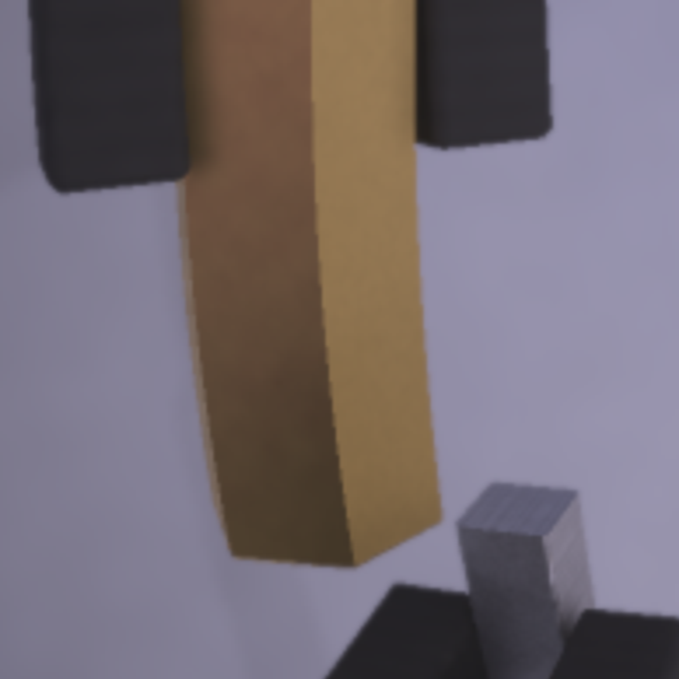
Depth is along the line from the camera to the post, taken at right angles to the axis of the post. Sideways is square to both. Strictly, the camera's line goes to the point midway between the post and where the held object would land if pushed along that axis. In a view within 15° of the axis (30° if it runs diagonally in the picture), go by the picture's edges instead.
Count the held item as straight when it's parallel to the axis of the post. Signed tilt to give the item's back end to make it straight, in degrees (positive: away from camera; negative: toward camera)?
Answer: -1.8°

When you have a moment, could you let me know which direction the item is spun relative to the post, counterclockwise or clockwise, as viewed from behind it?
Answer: Clockwise

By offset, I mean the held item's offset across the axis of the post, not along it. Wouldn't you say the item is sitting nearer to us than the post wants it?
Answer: Yes

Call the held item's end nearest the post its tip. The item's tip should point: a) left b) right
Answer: b

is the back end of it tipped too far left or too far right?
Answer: right

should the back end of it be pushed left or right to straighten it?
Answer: left

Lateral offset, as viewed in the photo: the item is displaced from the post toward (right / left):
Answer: Left
